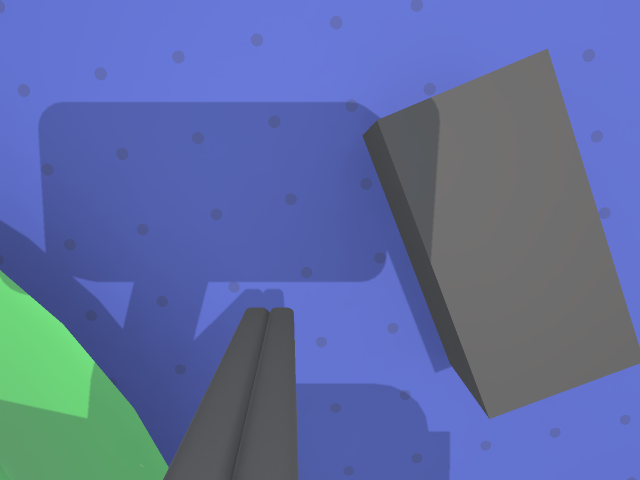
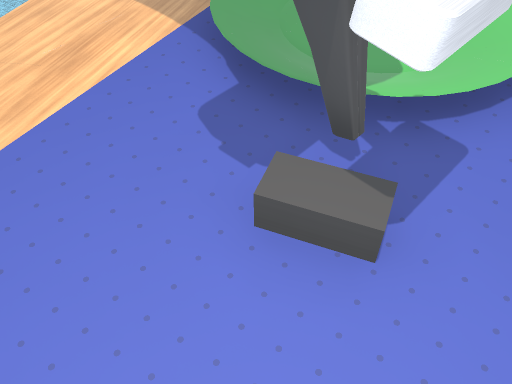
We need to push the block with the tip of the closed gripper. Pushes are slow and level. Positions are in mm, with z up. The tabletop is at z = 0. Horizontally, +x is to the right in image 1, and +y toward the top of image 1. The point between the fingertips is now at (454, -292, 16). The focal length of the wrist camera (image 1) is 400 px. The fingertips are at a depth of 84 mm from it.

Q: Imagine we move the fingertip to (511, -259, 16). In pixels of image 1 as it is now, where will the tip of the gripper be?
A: (552, 170)

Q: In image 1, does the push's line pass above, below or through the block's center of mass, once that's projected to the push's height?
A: Above it

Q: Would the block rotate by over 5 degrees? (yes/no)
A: yes

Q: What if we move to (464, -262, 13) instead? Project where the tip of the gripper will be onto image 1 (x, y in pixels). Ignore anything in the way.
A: (317, 189)

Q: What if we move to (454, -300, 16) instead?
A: (272, 369)
